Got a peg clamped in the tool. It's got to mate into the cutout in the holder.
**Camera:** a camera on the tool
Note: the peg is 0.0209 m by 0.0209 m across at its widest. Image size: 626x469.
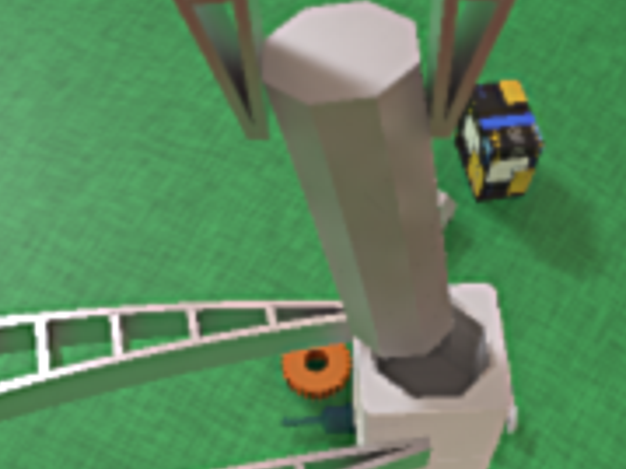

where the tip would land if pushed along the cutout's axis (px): [400, 322]
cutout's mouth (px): [431, 345]
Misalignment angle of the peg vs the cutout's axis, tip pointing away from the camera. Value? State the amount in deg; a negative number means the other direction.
2
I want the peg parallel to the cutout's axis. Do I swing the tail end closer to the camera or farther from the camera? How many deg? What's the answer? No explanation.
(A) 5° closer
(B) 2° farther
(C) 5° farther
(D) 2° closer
B
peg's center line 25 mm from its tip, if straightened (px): [406, 248]
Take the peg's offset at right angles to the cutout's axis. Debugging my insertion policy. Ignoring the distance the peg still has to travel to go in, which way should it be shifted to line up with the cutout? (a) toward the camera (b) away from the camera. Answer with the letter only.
a
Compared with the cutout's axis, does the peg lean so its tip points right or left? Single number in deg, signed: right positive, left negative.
8
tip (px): [401, 313]
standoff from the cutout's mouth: 3.8 mm
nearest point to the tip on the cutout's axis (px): [433, 337]
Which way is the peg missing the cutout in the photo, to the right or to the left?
It's missing it to the left.
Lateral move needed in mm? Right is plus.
7.2 mm
